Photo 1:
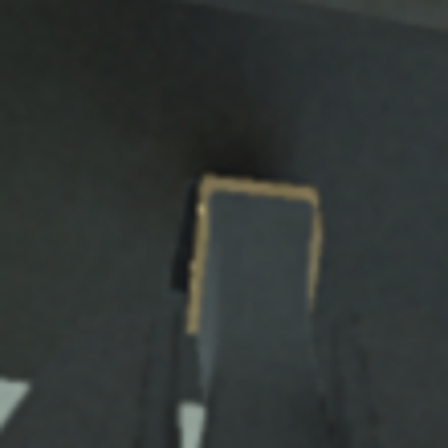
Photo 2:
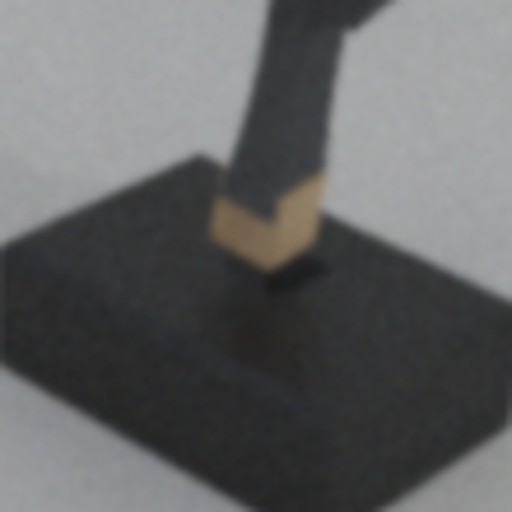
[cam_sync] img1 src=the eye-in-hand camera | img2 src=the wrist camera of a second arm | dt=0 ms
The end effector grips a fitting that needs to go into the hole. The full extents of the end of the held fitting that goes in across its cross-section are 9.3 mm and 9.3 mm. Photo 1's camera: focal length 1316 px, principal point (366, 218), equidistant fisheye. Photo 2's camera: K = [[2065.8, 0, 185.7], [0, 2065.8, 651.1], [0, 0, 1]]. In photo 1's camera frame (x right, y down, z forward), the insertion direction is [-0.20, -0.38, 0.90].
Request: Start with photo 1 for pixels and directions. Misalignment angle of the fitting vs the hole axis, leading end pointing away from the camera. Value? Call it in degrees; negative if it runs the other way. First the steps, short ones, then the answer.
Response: If it were straight, the fitting would be seen about 24° from end-on
It's seen about 22° from end-on
Its tail end leans 24 - 22 = 2° towards the camera, so its leading end points away from the camera
Answer: 2
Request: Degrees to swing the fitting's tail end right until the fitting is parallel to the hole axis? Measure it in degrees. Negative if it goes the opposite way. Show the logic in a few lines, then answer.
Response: Leading end at (252, 232)
30 mm back along its center line: (256, 412)
If it were straight, that would be at (313, 417)
The difference has a component of 52.1 px left
At about 15.65 px/mm, that's 52.1 / 15.65 = 3.3 mm
Its tail end leans asin(3.3 / 30) = 6° that way, so its leading end points right
Answer: 6
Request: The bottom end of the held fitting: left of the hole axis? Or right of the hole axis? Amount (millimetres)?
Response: 1.6 mm right
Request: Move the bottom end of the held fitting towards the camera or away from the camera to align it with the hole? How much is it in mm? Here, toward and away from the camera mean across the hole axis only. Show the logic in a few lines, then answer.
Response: Photo 1: leading end at (252, 232), hole at (237, 247)
Photo 2: leading end at (261, 241), hole at (276, 265)
Let g be the gap along the axis, d the offset away from photo 1's camera, and s the offset to the right in photo 1
s ≈ 1.6 mm
In photo 1 it looks -0.8 mm out along the axis: 0.42 g + 0.91 d - 0.02 s = -0.8
In photo 2 it looks 2.8 mm out along the axis: 0.87 g + 0.49 d + 0.09 s = 2.8
Solving: g = 4.8 mm, d = -3.0 mm
Answer: 3.0 mm away
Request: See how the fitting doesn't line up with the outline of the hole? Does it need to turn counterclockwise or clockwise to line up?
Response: clockwise
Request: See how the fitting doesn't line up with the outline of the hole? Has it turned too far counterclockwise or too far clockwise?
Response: counterclockwise
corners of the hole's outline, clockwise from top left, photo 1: (190, 182), (308, 201), (282, 308), (167, 292)
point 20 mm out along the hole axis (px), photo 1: (269, 354)
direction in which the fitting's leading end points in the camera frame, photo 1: [-0.09, -0.37, 0.92]
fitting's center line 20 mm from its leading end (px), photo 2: (291, 99)
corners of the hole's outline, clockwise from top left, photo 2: (217, 263), (271, 235), (334, 266), (280, 295)
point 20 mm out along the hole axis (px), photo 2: (290, 119)
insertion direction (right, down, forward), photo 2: [-0.06, 0.76, 0.65]
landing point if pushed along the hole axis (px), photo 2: (258, 274)
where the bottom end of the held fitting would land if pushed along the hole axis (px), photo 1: (246, 211)
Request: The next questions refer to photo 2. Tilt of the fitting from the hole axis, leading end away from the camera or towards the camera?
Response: away
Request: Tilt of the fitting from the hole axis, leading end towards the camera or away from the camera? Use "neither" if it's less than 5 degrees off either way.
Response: neither
